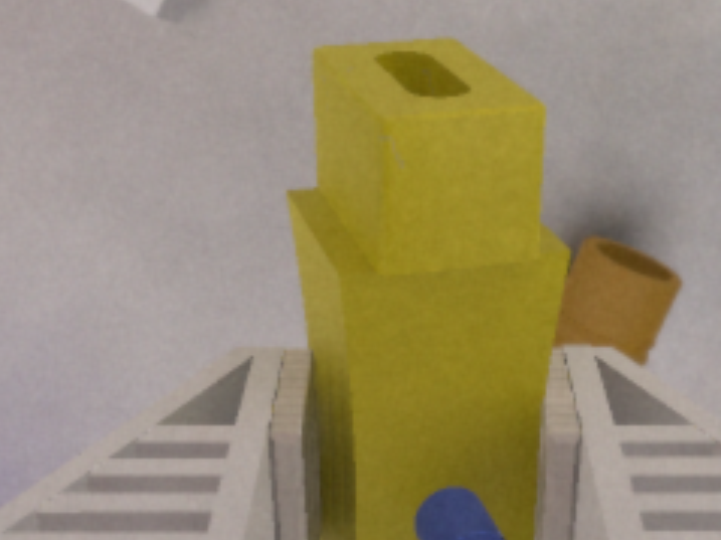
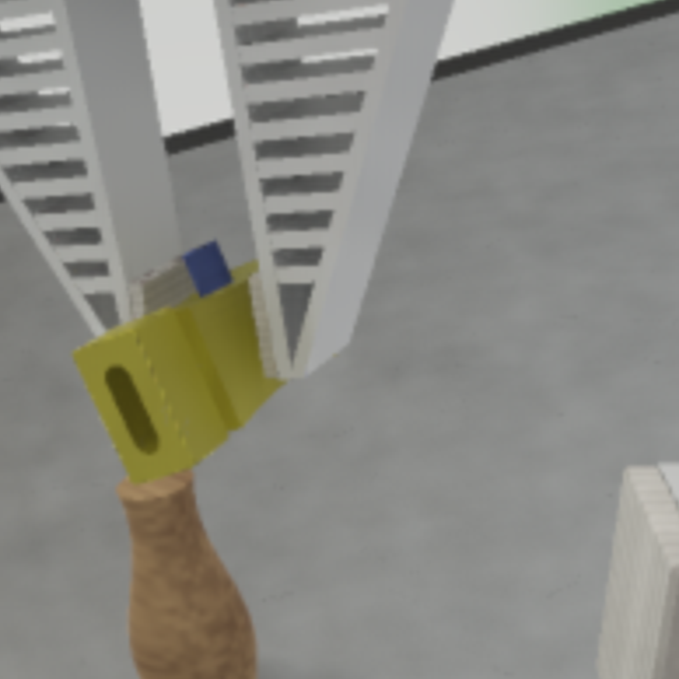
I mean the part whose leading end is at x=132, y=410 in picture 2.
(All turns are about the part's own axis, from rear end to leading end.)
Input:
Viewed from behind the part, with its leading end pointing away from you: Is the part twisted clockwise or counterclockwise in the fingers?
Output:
Clockwise

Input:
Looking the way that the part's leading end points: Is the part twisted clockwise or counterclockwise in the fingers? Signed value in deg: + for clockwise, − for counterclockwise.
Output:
16

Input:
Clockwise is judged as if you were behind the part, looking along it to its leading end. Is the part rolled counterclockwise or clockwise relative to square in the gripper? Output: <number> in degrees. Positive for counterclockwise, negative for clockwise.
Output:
-16
